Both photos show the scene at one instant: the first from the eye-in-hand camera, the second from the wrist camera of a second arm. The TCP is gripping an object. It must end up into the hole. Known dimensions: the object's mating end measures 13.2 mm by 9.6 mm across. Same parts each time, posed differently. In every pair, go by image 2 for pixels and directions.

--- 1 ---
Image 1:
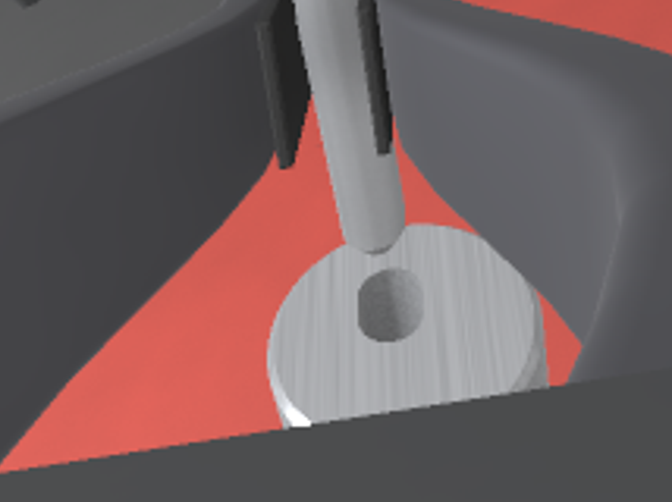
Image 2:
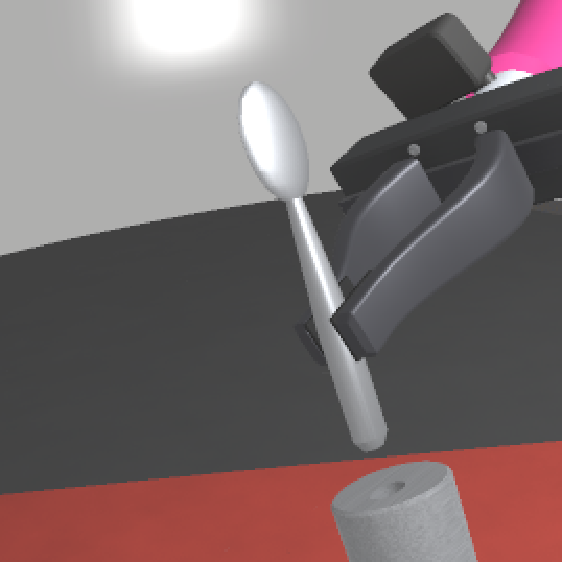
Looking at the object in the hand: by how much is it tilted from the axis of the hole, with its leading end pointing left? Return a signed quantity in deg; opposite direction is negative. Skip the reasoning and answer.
0
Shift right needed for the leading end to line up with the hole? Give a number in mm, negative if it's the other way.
0.0
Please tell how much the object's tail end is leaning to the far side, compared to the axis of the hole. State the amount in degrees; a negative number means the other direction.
0
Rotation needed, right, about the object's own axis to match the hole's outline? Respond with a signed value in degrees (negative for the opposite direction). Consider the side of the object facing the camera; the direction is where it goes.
0
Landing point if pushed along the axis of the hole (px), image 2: (387, 490)

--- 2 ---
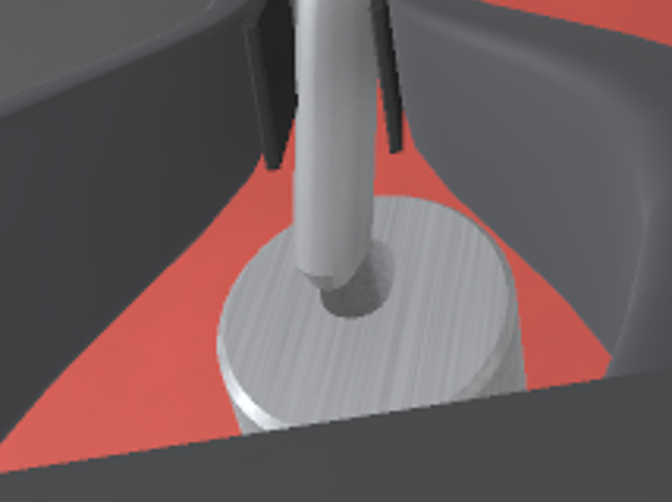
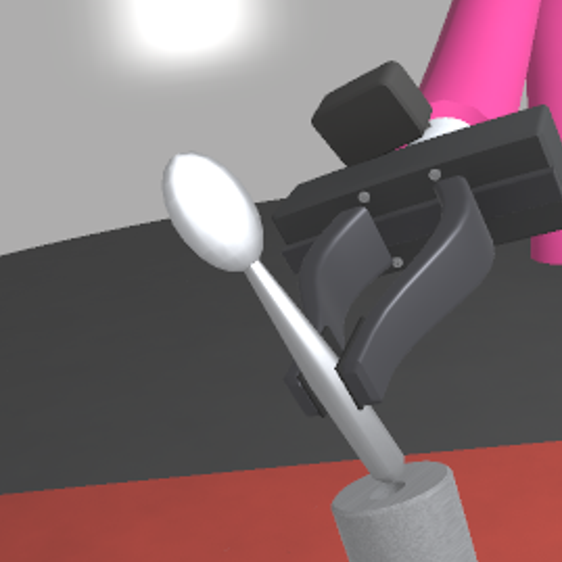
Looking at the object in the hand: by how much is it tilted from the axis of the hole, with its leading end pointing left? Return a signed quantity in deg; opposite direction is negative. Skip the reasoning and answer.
-15
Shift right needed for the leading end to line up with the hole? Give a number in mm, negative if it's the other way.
-3.8
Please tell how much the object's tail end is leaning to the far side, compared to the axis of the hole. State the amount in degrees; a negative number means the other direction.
-7
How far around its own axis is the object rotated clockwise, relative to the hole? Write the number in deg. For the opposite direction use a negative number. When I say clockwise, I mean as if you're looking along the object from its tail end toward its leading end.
+13
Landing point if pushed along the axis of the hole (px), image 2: (398, 486)

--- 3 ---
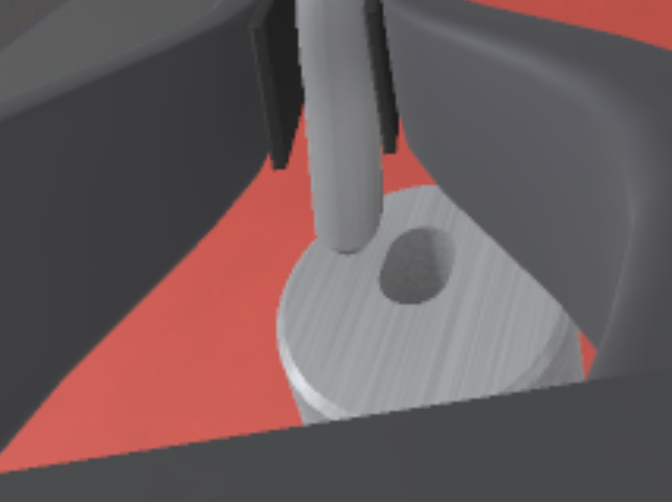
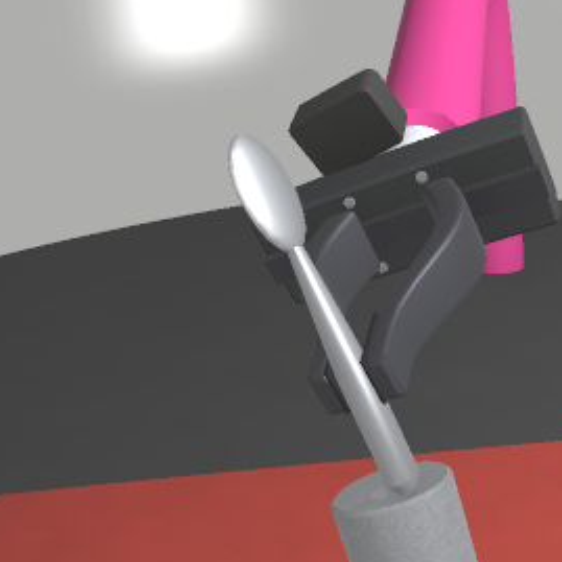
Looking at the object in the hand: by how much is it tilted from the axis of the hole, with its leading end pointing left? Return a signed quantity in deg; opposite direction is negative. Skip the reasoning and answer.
-7
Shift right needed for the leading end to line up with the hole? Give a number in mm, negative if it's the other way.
-6.7
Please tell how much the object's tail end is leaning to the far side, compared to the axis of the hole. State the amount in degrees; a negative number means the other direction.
+3
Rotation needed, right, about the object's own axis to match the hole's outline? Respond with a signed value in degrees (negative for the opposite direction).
-7
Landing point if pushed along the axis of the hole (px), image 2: (409, 493)

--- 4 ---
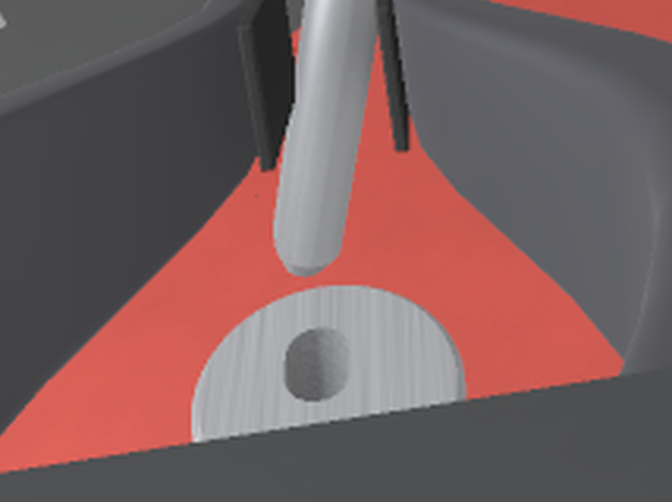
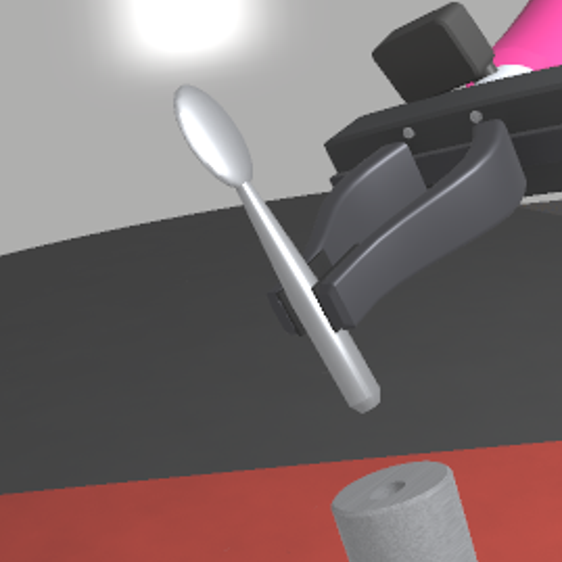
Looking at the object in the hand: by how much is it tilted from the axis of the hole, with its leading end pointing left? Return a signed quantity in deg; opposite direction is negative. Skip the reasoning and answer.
-12
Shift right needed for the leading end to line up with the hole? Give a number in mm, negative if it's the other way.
-3.0
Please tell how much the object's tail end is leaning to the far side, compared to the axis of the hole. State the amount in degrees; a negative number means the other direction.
+4
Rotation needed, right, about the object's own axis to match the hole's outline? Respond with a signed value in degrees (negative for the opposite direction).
-8
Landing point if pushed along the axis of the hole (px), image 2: (394, 484)

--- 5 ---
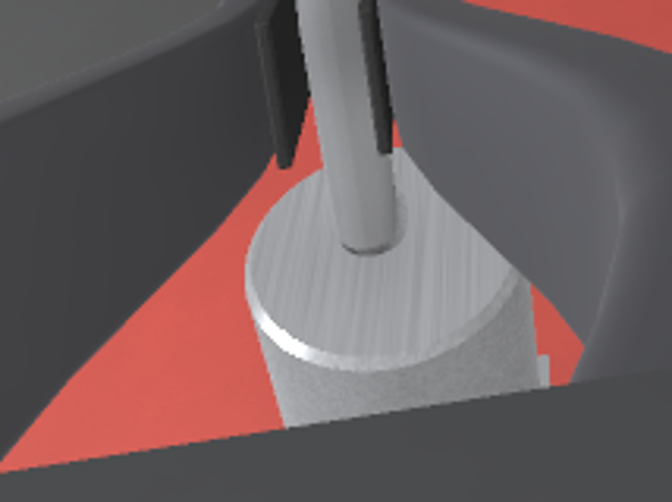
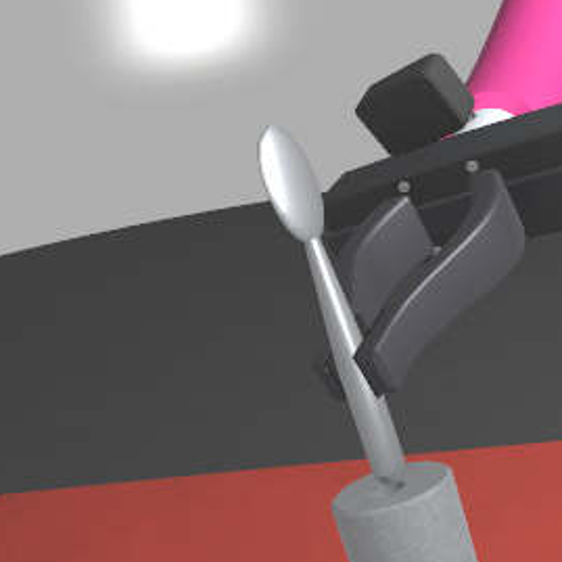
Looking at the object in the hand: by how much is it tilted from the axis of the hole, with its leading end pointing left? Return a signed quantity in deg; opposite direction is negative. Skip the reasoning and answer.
-1
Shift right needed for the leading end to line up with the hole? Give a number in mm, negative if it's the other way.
-2.9
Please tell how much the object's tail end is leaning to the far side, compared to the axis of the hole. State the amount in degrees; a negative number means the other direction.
+2
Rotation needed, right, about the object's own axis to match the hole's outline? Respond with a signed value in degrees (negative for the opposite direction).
-6
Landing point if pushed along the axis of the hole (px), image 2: (394, 485)

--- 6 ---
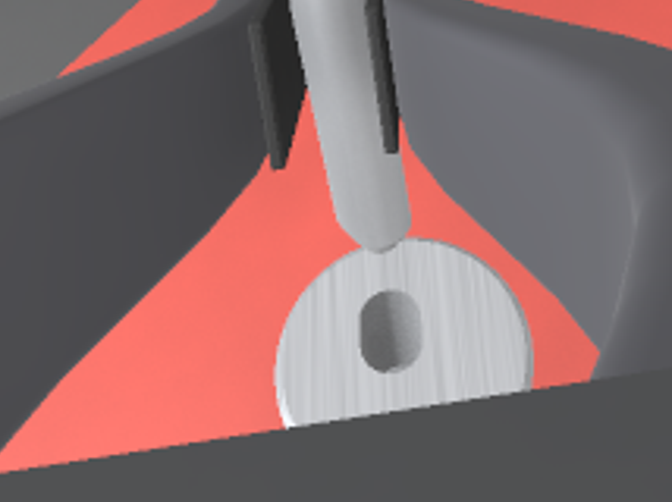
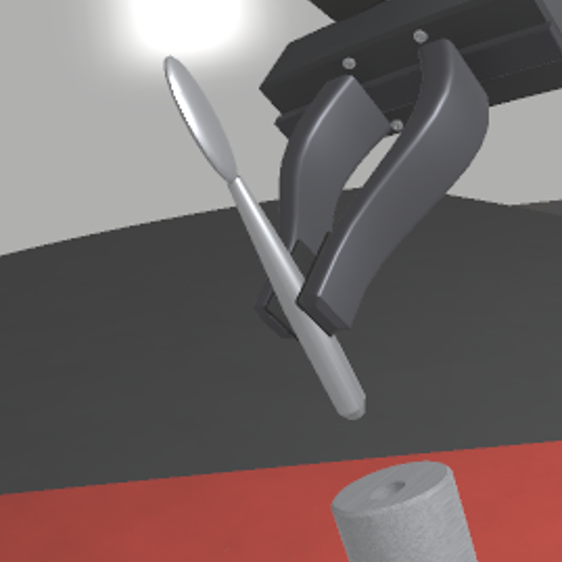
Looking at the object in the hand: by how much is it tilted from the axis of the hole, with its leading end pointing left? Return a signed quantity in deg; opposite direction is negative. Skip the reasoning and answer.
-9
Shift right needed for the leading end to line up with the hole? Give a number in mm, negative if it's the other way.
+2.0
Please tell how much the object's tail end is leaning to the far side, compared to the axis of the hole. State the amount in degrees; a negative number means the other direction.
-14
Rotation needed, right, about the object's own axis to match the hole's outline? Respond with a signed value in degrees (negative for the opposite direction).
-31
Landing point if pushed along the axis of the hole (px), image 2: (382, 494)
